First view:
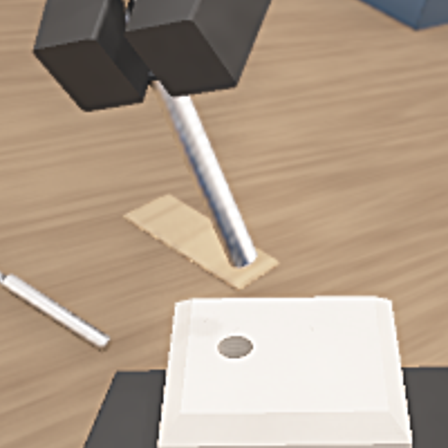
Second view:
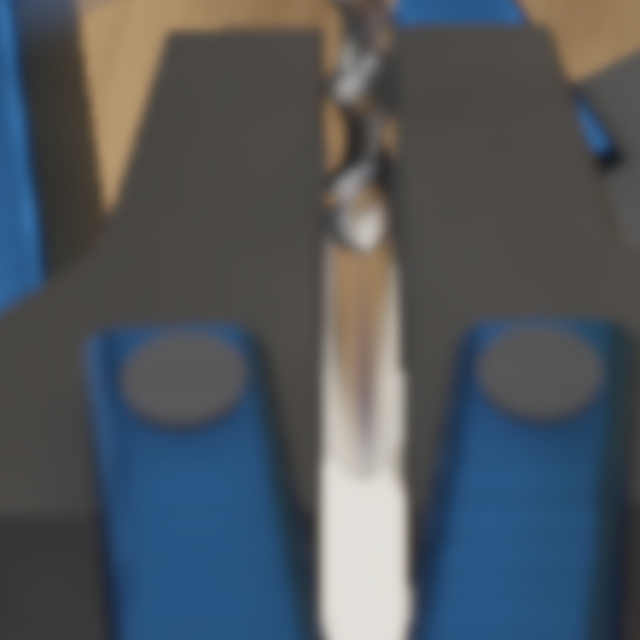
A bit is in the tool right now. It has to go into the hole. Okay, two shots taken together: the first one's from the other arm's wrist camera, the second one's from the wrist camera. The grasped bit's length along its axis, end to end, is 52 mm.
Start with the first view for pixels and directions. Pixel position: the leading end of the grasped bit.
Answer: [244, 260]
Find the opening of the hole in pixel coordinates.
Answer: [235, 347]
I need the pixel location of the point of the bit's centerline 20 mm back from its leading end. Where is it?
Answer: [173, 98]
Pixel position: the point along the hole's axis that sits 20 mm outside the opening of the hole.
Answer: [229, 184]
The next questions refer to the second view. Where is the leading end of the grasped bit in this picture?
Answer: [363, 455]
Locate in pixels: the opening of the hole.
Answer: [422, 463]
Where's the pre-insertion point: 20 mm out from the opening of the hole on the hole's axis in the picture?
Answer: [298, 324]
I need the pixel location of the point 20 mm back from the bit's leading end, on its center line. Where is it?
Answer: [360, 253]
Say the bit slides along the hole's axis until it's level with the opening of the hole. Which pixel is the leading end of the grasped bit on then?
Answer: [418, 514]
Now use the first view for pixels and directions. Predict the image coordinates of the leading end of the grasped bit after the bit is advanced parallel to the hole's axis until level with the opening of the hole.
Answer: [246, 332]
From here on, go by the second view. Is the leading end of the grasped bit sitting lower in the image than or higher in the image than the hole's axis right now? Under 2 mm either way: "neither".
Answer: Lower
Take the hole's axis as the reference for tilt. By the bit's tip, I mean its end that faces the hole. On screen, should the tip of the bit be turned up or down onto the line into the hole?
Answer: up
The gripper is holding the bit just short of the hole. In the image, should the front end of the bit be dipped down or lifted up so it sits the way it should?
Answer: up
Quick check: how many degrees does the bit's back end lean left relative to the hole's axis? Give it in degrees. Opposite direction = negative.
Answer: -17.7
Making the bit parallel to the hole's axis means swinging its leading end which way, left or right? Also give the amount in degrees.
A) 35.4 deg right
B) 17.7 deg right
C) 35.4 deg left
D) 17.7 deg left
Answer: B
